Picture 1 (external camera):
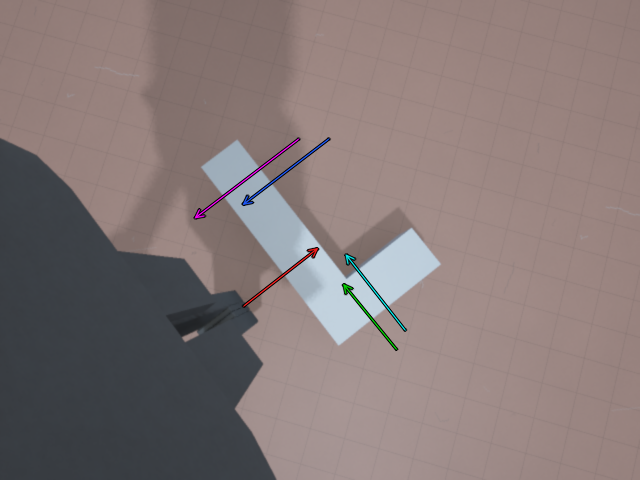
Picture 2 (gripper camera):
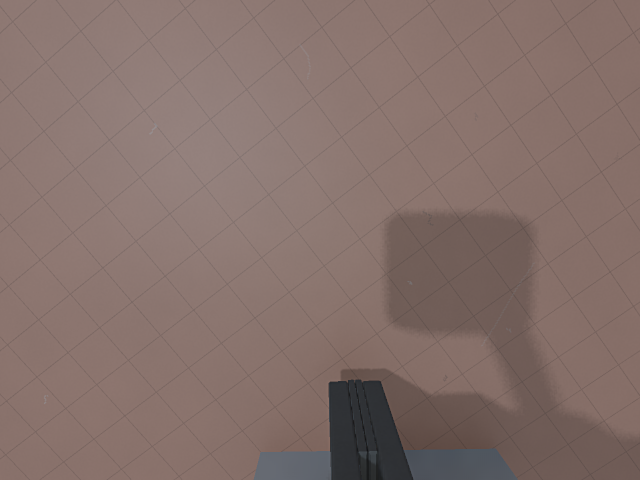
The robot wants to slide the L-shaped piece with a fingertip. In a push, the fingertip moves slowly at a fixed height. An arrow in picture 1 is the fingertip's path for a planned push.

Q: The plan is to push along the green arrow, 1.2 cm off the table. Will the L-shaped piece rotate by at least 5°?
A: No
